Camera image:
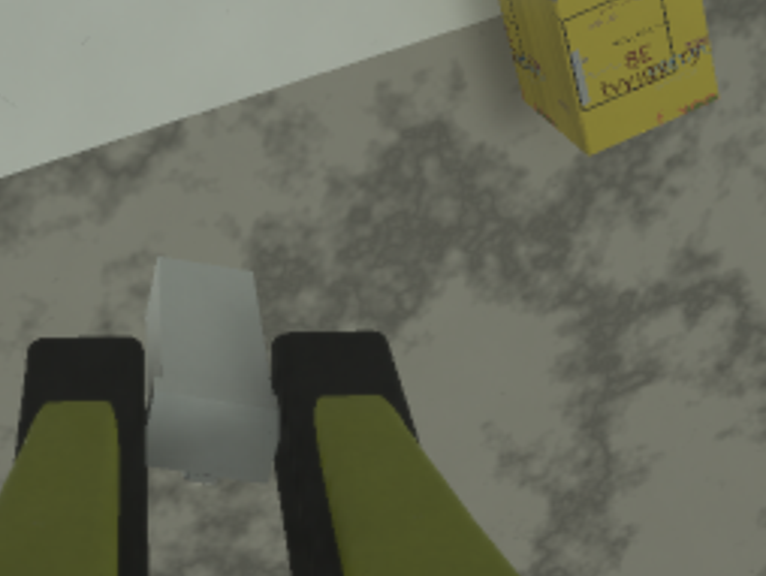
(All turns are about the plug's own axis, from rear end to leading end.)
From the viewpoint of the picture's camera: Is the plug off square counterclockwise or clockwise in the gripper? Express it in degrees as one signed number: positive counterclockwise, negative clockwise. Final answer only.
-11.6
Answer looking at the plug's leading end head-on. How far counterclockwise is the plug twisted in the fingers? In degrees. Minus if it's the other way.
11.6
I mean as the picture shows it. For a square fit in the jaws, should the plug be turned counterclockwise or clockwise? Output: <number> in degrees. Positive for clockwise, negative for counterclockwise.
-11.6
